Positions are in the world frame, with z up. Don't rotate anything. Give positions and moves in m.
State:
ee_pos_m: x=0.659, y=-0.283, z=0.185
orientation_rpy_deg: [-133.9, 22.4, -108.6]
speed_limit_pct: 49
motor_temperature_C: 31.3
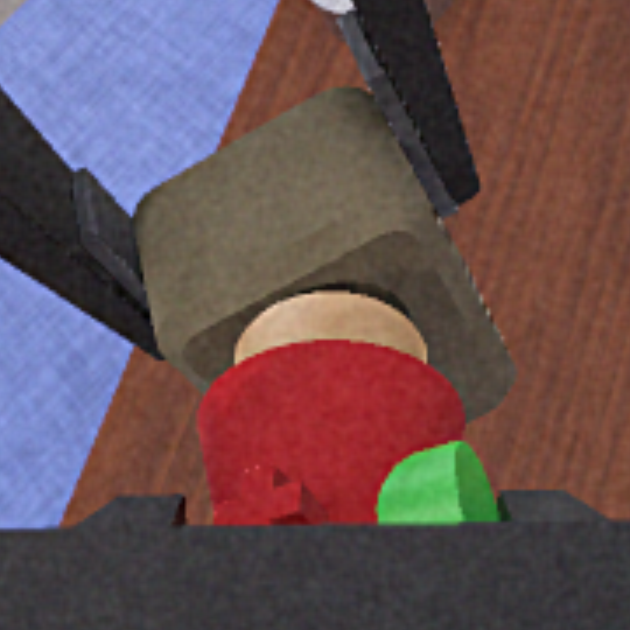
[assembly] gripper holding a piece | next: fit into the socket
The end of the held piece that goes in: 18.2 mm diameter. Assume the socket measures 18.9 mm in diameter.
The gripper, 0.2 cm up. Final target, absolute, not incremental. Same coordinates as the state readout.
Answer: x=0.659, y=-0.283, z=0.187
